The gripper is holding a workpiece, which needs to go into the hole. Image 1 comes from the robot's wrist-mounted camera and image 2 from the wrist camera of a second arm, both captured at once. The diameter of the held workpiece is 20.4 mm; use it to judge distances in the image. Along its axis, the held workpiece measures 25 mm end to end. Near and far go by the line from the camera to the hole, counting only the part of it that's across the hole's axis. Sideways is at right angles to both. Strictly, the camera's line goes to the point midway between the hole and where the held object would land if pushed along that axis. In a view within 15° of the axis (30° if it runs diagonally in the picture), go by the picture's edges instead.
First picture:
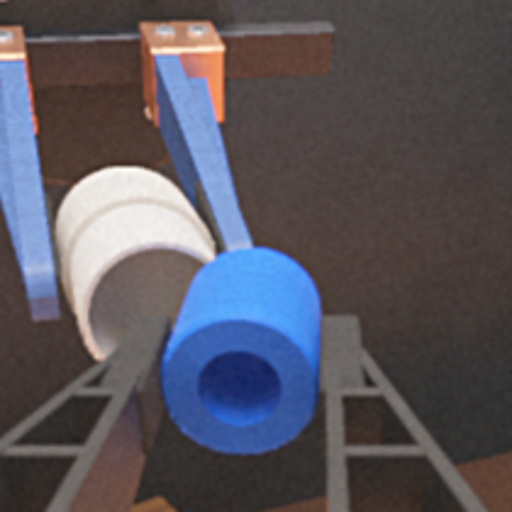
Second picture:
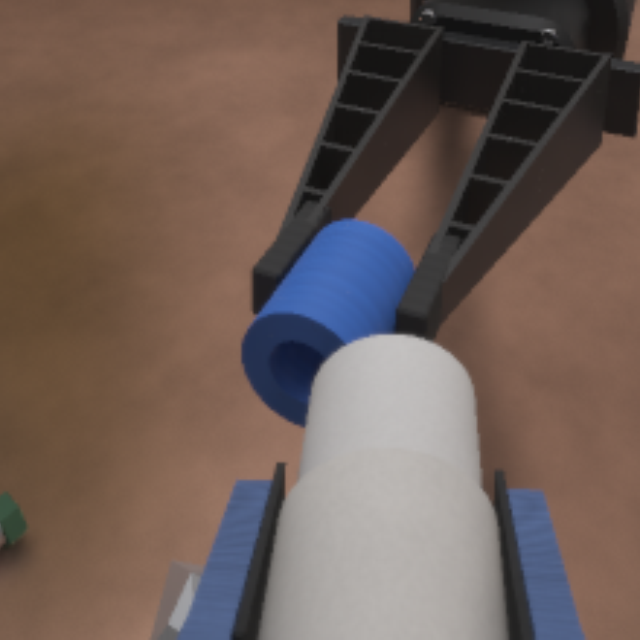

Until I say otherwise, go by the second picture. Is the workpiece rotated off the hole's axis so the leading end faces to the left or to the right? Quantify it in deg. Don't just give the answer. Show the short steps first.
Leading end at (301, 372)
20 mm back along its center line: (353, 286)
If it were straight, that would be at (317, 279)
The difference has a component of 36.4 px to the right
At about 5.81 px/mm, that's 36.4 / 5.81 = 6.3 mm
Its tail end leans asin(6.3 / 20) = 18° that way, so its leading end points to the left
Answer: 18° left
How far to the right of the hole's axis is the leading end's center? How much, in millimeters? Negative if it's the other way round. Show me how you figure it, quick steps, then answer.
Leading end at (301, 372), hole at (392, 399)
Gap along the axis ≈ 4.1 mm
Pushed straight in, it lands at (297, 395)
Its miss has a component of 95.4 px to the left
Scale that way ≈ 6.96 px/mm
Offset = 95.4 / 6.96 = 13.7 mm
Answer: -13.7
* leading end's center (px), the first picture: (253, 311)
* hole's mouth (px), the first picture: (158, 313)
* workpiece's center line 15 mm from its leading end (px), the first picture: (245, 355)
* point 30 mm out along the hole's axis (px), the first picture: (196, 404)
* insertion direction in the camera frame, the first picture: [-0.31, -0.42, 0.85]
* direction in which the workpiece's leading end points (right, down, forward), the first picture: [0.00, -0.45, 0.89]
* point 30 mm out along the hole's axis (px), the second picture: (398, 260)
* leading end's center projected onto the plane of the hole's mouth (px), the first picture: (246, 302)
